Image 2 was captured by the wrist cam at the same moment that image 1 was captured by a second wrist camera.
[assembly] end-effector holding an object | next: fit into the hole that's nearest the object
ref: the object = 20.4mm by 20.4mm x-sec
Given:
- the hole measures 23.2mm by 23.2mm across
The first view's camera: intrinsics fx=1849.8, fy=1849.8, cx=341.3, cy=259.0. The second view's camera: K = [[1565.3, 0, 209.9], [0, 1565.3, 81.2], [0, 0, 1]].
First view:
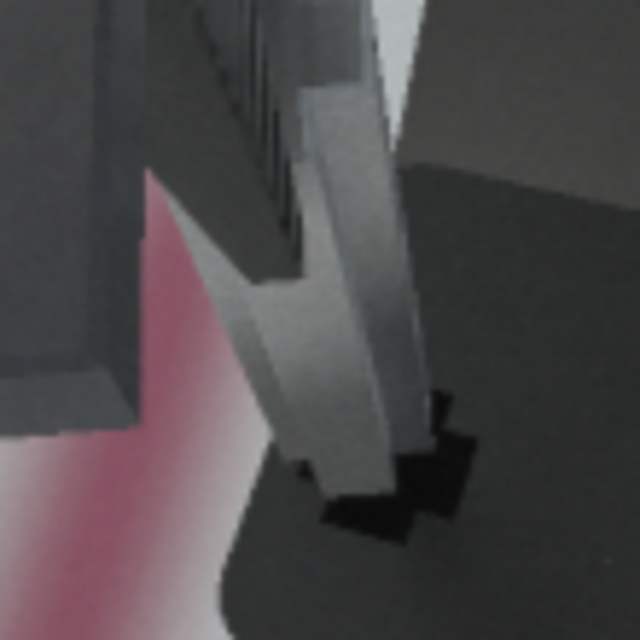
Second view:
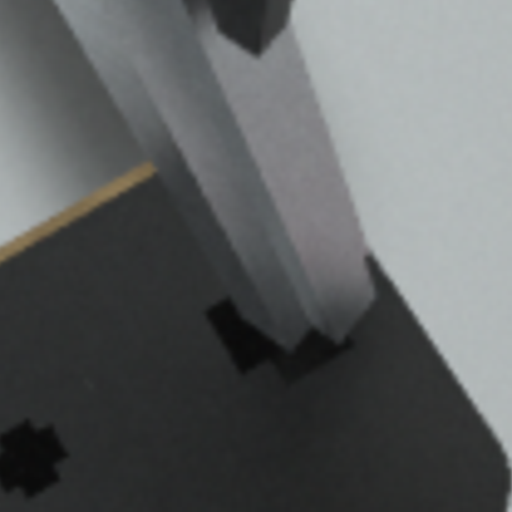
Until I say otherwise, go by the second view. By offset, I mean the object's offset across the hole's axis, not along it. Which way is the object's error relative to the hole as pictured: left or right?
Right
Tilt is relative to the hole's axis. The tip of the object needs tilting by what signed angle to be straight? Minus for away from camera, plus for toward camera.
-3°
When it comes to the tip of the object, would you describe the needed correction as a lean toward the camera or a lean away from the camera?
Away
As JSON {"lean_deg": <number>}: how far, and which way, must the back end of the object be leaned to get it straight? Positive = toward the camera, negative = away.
{"lean_deg": 3}
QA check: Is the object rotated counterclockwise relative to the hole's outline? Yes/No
Yes
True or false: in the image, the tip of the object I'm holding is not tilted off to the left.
True
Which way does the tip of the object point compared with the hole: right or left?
Right
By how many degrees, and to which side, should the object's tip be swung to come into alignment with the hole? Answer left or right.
5 degrees, left
